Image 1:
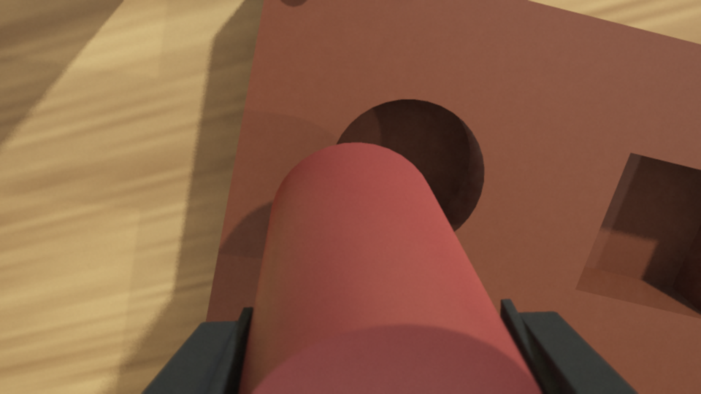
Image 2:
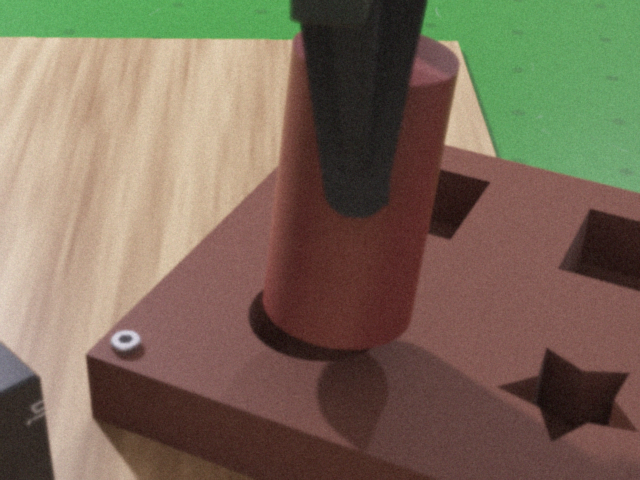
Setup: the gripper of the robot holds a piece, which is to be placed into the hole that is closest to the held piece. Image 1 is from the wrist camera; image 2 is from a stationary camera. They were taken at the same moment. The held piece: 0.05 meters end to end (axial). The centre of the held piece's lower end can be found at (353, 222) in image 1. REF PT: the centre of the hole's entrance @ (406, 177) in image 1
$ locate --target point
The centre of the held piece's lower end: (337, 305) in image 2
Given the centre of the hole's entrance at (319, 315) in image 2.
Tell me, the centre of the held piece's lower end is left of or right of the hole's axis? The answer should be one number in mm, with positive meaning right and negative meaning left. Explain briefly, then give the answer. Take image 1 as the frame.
Tip at (353, 222), hole at (406, 177)
Gap along the axis ≈ 10.3 mm
Pushed straight in, it lands at (354, 203)
Its miss has a component of 53.7 px left
Scale that way ≈ 5.46 px/mm
Offset = 53.7 / 5.46 = 9.8 mm
Final answer: -9.8
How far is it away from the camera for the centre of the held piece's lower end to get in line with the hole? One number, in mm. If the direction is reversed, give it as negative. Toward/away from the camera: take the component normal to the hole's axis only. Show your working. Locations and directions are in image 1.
Image 1: tip at (353, 222), hole at (406, 177)
Image 2: tip at (337, 305), hole at (319, 315)
Let g be the gap along the axis, d the offset away from image 1's camera, and s the offset to the right in image 1
s ≈ -9.8 mm
In image 1 it looks 5.1 mm out along the axis: 0.27 g + 0.95 d + 0.17 s = 5.1
In image 2 it looks 1.9 mm out along the axis: 0.79 g - 0.05 d + 0.61 s = 1.9
Solving: g = 10.2 mm, d = 4.2 mm
Final answer: -4.2
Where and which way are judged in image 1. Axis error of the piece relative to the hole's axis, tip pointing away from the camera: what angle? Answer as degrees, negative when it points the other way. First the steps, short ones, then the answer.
If it were straight, the piece would be seen about 20° from end-on
It's seen about 24° from end-on
Its tail end leans 24 - 20 = 4° away from the camera, so its tip points towards the camera
Final answer: -4
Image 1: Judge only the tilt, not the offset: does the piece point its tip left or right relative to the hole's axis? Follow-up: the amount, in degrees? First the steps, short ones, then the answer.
Tip at (353, 222)
30 mm back along its center line: (370, 325)
If it were straight, that would be at (349, 309)
The difference has a component of 19.3 px right
At about 8.45 px/mm, that's 19.3 / 8.45 = 2.3 mm
Its tail end leans asin(2.3 / 30) = 4° that way, so its tip points left
Final answer: left, 4 degrees
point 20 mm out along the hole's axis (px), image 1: (415, 212)
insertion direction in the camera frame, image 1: [0.03, -0.31, 0.95]
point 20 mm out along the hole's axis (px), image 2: (322, 231)
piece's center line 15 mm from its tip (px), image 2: (348, 235)
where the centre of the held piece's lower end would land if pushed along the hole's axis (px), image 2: (335, 348)
